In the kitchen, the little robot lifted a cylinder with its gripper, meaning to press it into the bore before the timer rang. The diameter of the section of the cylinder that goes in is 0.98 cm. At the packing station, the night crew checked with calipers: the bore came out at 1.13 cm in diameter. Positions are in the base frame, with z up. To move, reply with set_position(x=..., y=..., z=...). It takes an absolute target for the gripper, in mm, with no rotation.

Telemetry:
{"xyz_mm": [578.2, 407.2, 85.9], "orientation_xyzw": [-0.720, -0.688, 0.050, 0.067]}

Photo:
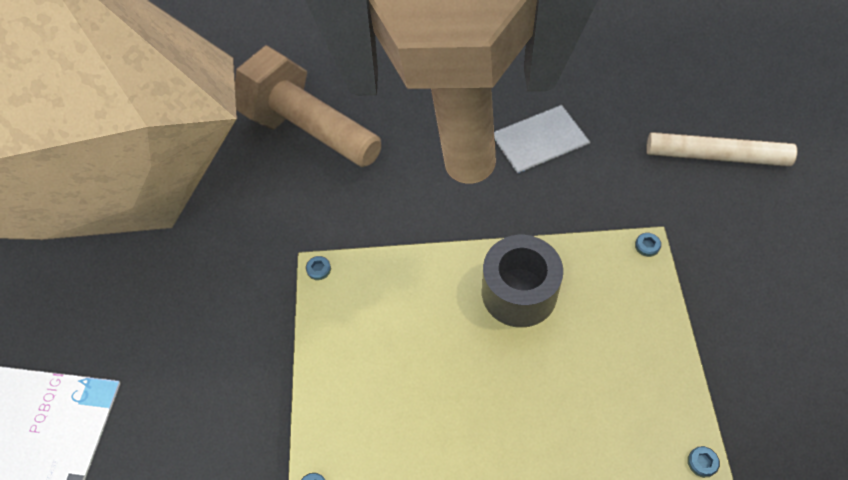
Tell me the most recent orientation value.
[-0.720, -0.688, 0.050, 0.067]
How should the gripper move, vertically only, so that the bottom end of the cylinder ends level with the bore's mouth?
set_position(x=578.2, y=407.2, z=50.0)
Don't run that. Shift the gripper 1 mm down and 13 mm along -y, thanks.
set_position(x=578.2, y=394.2, z=84.9)
